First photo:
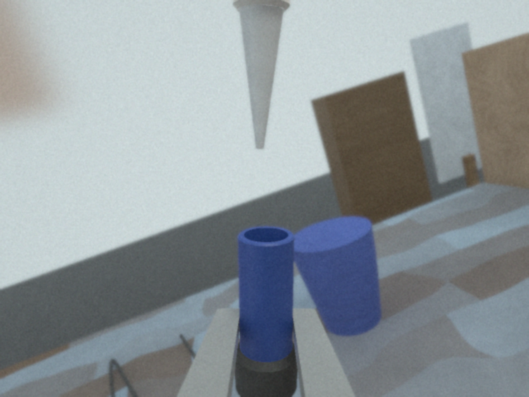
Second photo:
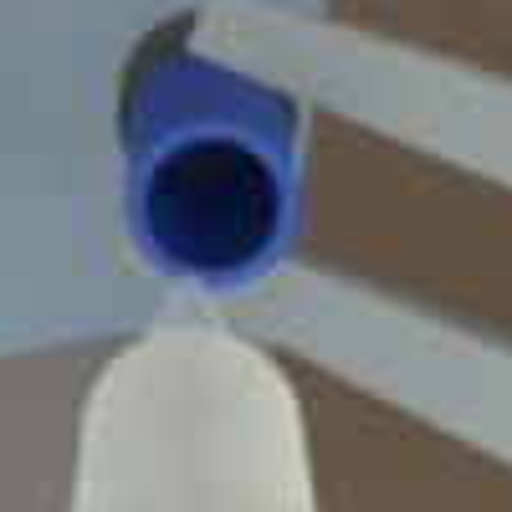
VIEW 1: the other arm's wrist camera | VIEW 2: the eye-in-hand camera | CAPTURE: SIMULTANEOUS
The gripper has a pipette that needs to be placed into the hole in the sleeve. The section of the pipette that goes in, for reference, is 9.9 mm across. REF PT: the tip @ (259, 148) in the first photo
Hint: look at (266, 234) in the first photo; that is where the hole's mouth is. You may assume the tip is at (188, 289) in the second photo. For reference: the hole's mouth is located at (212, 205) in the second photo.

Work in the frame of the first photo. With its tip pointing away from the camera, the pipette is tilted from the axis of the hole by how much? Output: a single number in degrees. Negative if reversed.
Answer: 0
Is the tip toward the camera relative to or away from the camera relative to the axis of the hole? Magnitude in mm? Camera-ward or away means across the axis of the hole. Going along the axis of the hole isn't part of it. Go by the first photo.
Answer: 1.5 mm away
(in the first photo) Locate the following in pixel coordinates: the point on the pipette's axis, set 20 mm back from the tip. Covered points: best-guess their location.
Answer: (260, 59)
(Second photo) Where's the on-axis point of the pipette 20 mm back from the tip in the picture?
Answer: (190, 375)
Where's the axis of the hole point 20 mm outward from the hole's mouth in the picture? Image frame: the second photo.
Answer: (216, 274)
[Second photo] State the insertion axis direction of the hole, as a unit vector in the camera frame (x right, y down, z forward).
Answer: [0.01, -0.15, 0.99]
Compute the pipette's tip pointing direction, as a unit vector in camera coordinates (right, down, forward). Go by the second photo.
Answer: [0.00, -0.14, 0.99]
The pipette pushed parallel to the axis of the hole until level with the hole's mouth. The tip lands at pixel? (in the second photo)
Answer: (187, 215)
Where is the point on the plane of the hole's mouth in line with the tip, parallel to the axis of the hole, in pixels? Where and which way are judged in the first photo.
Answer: (260, 232)
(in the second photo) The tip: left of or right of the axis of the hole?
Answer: Left
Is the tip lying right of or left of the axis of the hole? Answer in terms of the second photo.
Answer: Left
